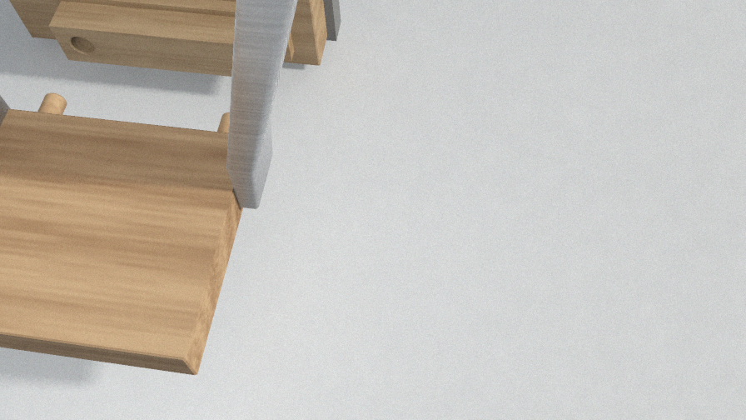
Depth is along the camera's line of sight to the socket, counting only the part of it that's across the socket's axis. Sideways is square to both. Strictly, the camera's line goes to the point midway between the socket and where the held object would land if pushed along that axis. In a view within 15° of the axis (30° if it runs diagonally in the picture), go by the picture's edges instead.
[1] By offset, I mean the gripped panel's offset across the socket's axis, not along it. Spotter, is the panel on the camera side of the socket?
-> Yes
